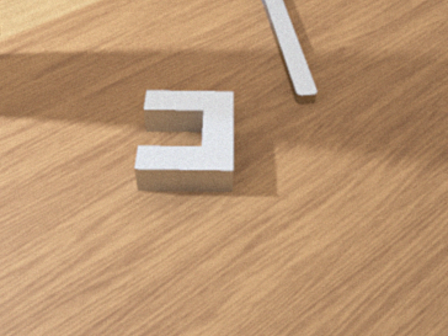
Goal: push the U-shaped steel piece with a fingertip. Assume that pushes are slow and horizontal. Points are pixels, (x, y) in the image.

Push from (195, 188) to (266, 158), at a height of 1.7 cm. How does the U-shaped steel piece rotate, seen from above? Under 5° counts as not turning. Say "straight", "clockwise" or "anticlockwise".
anticlockwise
